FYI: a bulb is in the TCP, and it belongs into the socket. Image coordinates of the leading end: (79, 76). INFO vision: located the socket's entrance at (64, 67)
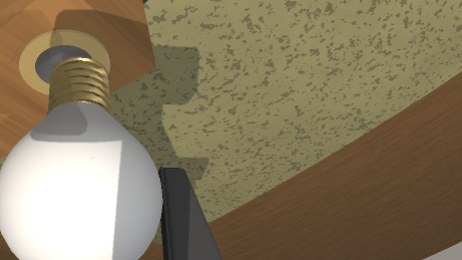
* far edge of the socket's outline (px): (65, 87)
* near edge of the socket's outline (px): (64, 45)
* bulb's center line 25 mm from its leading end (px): (79, 149)
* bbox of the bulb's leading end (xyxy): [52, 56, 106, 95]
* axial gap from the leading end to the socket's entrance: 9.2 mm
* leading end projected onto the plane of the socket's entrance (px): (78, 54)

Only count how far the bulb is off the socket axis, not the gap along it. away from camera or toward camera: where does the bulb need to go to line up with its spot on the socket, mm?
away from camera, 5.0 mm

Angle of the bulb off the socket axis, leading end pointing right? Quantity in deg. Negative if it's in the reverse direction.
1
